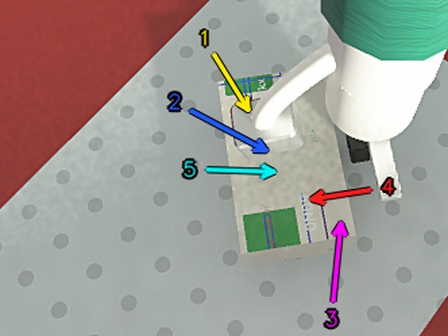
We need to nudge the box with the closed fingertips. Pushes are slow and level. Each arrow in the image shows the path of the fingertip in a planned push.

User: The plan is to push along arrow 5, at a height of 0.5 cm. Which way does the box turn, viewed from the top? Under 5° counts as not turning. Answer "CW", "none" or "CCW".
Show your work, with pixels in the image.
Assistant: The push goes from (207, 169) to (273, 171).
In the image, it goes mostly right.
The center of mass is at (283, 164). Projected to the push's height, it's at (283, 172).
The push's line passes through the center of mass.
Pushing right, through the center of mass, slides it with almost no turn.
Answer: none
